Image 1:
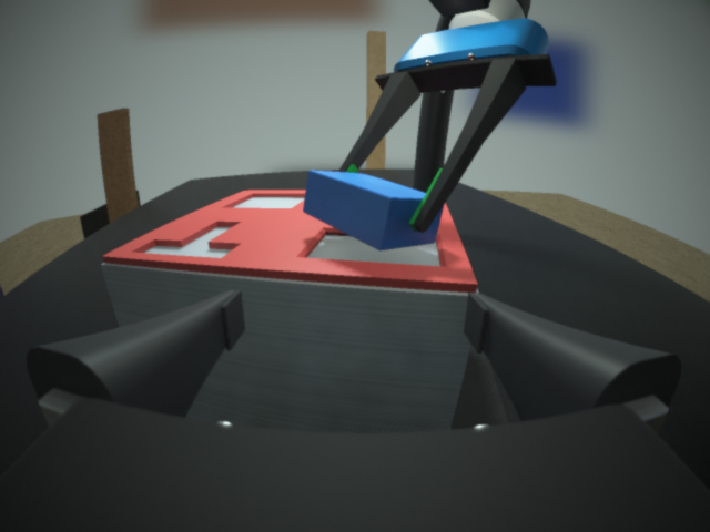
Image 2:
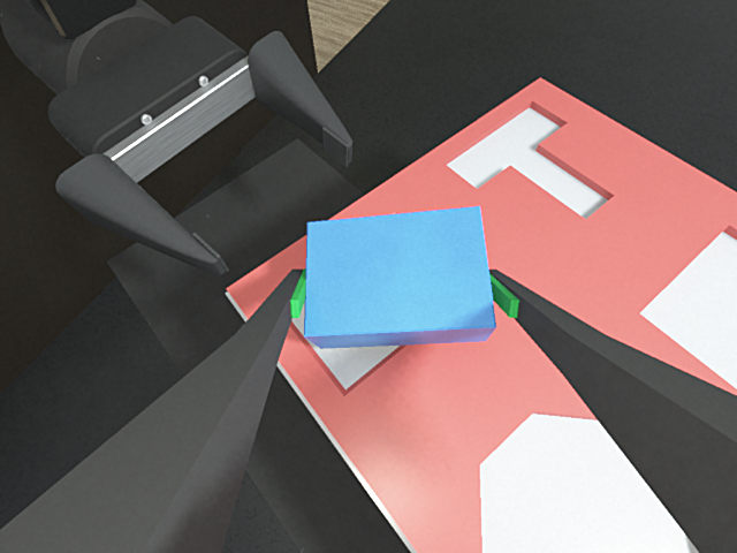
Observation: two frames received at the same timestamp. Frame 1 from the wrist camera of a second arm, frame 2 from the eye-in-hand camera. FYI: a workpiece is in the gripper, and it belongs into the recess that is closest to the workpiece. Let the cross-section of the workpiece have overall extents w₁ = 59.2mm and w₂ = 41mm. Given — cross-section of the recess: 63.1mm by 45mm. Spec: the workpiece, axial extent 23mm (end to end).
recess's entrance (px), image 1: [375, 243]
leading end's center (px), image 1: [366, 227]
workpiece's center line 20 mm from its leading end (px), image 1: [374, 189]
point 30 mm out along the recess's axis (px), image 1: [376, 184]
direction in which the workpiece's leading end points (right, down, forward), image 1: [-0.18, 0.91, 0.37]
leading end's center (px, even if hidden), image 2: [397, 291]
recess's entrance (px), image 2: [373, 293]
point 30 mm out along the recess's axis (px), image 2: [371, 253]
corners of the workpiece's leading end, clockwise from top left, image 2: [323, 249], [470, 237], [483, 340], [322, 347]
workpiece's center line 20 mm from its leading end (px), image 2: [394, 273]
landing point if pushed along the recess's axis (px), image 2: [397, 298]
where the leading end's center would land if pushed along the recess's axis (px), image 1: [366, 238]
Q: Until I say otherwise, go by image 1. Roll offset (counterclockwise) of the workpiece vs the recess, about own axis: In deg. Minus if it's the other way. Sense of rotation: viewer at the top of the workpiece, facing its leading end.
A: -39
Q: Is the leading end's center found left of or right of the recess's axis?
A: left
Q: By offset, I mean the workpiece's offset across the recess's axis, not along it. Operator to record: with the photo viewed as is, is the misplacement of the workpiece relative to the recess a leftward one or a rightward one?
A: Leftward
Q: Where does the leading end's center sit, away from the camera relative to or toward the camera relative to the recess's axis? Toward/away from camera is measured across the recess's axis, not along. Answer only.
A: away
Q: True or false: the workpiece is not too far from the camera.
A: False
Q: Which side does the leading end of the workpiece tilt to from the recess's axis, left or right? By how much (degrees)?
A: left, 10°
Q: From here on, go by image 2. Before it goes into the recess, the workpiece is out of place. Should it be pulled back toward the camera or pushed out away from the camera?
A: Pushed out
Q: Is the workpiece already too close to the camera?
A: Yes
